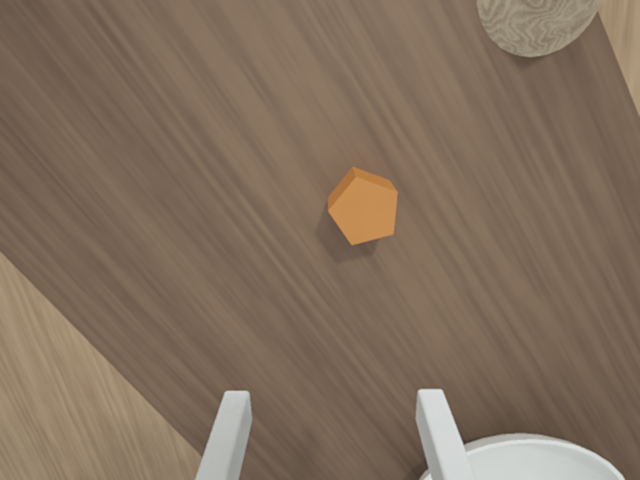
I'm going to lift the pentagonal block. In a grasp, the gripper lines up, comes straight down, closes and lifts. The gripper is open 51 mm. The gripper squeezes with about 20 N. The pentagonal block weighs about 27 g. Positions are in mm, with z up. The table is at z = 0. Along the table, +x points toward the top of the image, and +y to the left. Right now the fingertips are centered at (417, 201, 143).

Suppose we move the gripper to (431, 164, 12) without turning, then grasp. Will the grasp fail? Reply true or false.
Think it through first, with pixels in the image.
Open fingertips: (349, 228) and (435, 226)
Their height above the table: 12 mm
Way in: a finger hits the pentagonal block at (349, 241).
Answer: true
